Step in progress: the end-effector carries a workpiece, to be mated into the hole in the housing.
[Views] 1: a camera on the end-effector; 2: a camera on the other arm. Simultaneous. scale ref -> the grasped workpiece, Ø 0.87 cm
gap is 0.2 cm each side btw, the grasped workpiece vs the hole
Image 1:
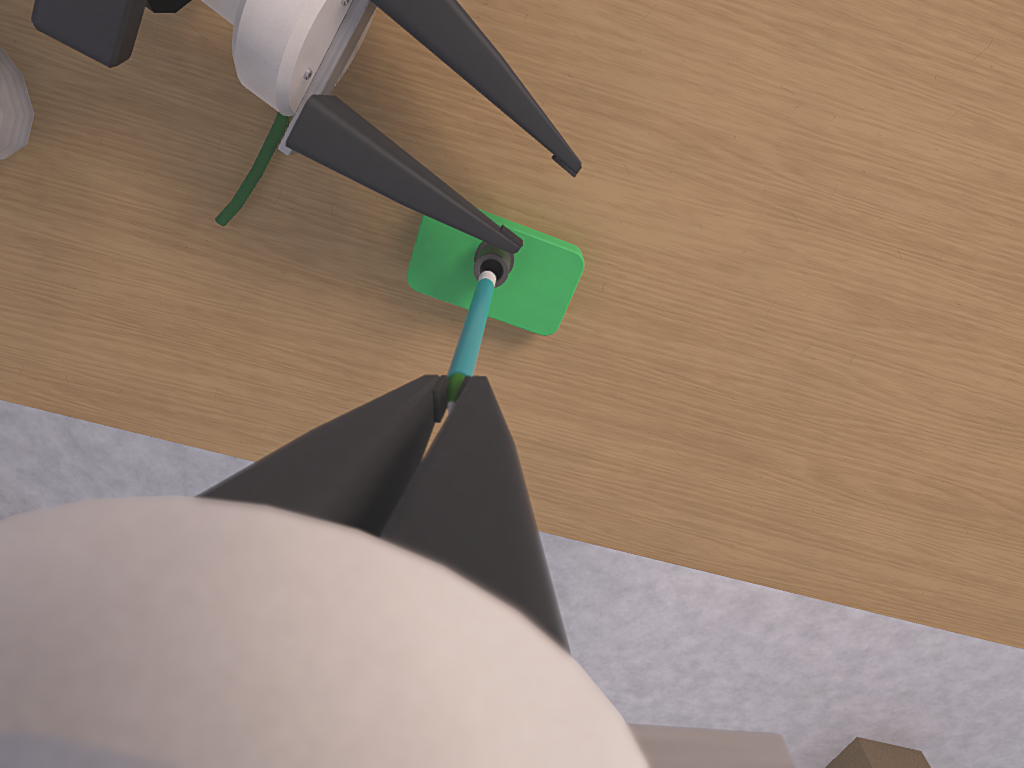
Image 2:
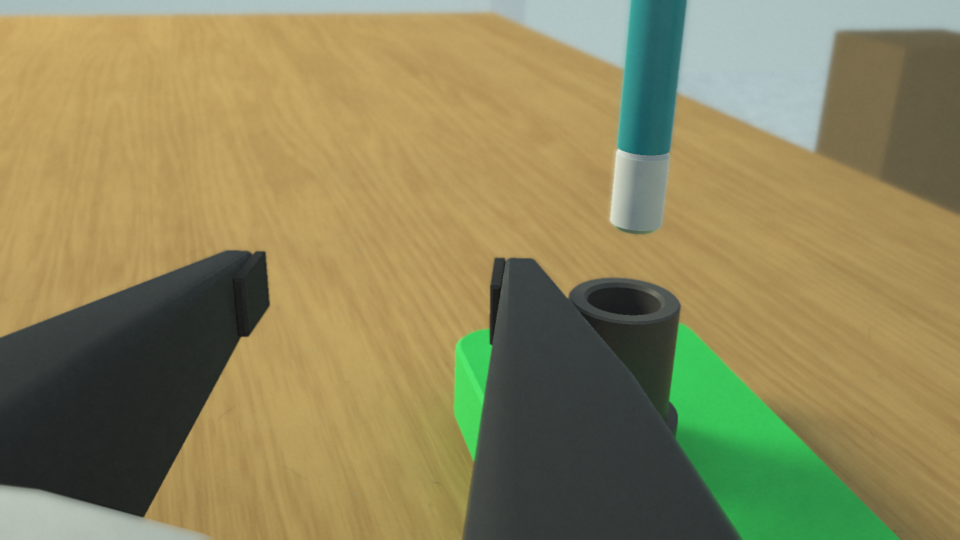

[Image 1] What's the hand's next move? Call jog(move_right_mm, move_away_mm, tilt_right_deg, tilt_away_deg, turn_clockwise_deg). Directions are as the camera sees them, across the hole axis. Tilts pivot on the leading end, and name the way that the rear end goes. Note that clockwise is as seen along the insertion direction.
jog(0.7, -0.4, 0, 0, 0)
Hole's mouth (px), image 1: (491, 271)
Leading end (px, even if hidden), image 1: (487, 278)
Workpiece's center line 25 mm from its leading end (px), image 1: (483, 293)
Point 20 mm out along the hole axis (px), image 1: (488, 281)
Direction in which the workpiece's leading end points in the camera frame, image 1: [0.04, -0.47, 0.88]
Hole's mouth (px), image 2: (624, 298)
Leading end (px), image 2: (635, 227)
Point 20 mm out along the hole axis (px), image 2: (635, 188)
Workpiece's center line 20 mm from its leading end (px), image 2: (647, 110)
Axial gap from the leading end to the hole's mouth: 13.3 mm
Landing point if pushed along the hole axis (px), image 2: (628, 299)
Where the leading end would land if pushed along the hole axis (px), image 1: (489, 271)
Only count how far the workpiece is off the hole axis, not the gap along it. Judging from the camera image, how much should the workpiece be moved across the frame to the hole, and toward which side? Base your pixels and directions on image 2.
0.6 mm toward the left
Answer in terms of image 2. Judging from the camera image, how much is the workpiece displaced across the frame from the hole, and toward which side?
0.6 mm toward the right
